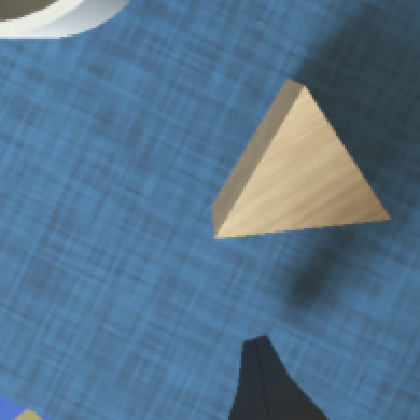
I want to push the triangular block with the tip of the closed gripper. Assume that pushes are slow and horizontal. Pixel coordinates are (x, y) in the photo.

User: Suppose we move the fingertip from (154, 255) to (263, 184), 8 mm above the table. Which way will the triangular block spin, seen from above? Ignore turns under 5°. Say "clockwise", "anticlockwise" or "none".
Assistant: none
